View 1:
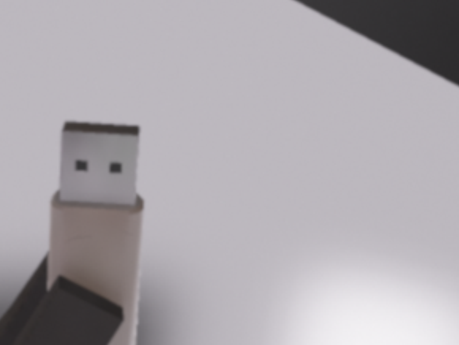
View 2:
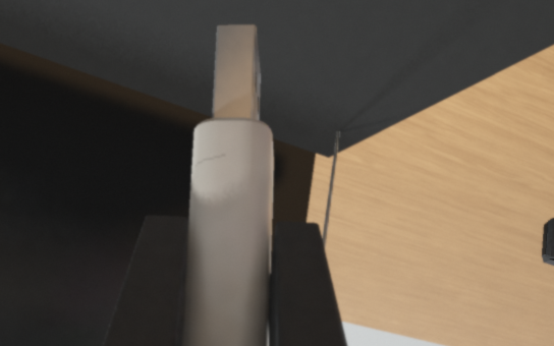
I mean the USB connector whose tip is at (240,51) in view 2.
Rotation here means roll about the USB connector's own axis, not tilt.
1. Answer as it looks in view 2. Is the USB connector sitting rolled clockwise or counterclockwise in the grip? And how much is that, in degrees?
counterclockwise, 6°

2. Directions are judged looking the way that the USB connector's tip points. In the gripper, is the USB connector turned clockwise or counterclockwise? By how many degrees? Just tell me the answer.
counterclockwise, 6°

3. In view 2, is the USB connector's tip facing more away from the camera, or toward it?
away

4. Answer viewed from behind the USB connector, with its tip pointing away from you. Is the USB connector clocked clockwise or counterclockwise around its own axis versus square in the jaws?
counterclockwise
